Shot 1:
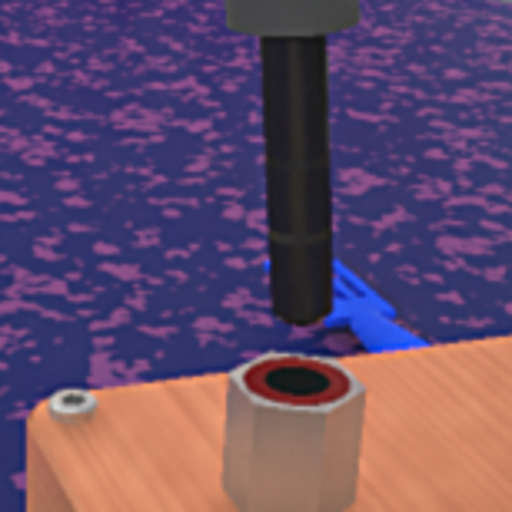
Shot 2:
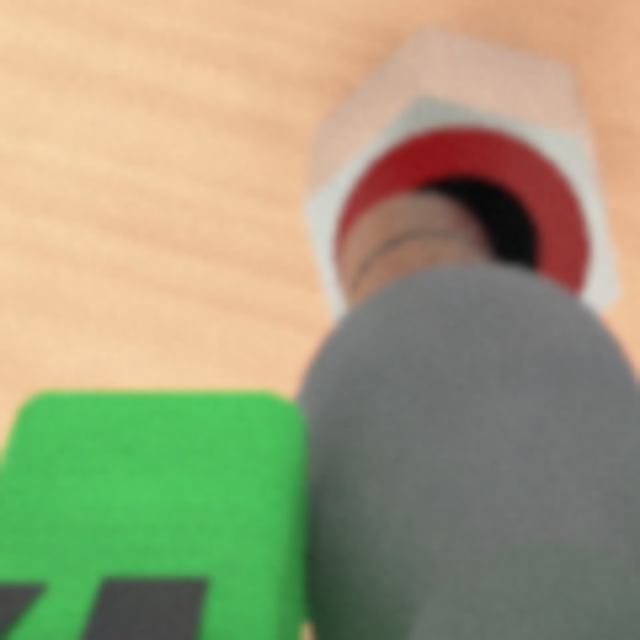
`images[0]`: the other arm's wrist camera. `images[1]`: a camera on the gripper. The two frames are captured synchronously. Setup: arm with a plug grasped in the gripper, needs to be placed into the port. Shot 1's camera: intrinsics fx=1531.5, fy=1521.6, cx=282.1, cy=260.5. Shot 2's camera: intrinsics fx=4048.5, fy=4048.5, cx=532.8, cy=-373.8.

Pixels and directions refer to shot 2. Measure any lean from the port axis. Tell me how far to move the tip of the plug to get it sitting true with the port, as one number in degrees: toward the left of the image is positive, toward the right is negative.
-4°

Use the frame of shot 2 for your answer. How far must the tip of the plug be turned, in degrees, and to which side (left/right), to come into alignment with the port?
4 degrees, right

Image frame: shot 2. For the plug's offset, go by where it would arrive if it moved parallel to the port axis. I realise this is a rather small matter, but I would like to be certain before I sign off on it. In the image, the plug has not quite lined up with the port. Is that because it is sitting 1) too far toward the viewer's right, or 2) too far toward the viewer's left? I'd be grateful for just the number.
2

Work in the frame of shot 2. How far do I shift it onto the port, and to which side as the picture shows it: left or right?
2.0 mm to the right

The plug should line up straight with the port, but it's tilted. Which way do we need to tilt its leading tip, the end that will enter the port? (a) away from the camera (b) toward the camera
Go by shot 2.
b

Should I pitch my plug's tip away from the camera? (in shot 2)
No.

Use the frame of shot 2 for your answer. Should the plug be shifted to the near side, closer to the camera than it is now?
No

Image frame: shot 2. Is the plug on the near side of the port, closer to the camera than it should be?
Yes

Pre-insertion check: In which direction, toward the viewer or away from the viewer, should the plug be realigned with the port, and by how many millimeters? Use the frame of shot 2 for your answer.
Away from the viewer, 1.8 mm
